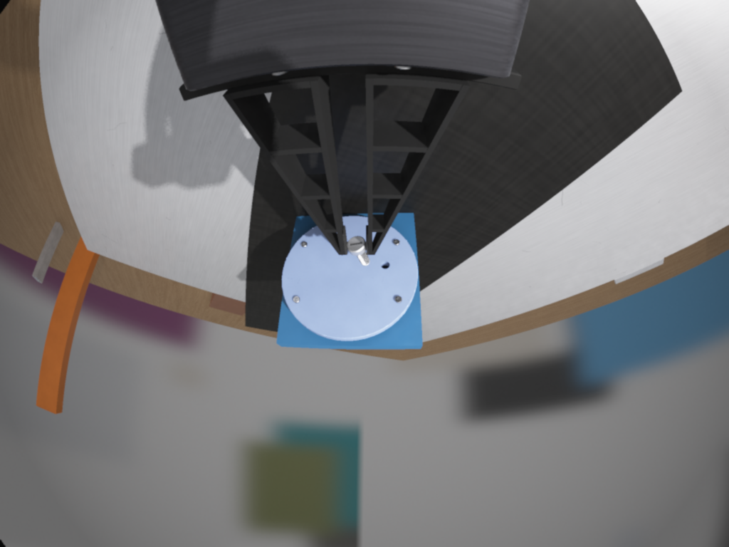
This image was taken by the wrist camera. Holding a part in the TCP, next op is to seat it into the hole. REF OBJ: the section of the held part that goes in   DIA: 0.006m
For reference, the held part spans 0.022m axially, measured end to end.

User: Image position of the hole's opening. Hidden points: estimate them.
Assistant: (385, 264)
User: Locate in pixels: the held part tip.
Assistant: (365, 261)
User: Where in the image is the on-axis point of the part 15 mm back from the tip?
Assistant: (358, 249)
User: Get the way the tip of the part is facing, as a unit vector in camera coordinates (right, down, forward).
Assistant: [0.24, 0.43, 0.87]
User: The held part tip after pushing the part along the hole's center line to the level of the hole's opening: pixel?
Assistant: (367, 273)
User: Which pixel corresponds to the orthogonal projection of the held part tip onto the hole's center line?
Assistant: (385, 252)
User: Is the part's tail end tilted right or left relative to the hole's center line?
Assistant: left
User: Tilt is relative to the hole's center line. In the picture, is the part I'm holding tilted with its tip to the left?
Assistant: No
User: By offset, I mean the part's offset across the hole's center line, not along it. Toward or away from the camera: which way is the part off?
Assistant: Toward the camera
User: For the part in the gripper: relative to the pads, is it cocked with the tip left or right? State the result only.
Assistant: right
